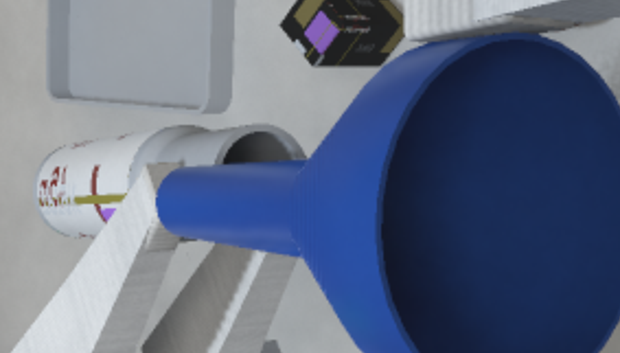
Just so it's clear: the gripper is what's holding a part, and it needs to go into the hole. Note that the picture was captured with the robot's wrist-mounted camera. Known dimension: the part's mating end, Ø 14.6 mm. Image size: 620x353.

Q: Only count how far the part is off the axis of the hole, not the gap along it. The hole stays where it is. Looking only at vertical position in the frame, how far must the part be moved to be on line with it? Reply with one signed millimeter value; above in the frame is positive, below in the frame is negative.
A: +3.3 mm
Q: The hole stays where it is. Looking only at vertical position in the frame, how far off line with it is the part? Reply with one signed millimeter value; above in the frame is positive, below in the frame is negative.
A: -3.3 mm
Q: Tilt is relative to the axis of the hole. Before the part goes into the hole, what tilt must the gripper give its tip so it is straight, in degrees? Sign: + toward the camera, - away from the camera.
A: -7°
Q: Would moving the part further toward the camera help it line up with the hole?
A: No
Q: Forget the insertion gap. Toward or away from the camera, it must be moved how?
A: Away from the camera
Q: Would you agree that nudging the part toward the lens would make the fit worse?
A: Yes
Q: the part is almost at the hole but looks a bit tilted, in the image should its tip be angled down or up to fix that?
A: its tip should be angled down.
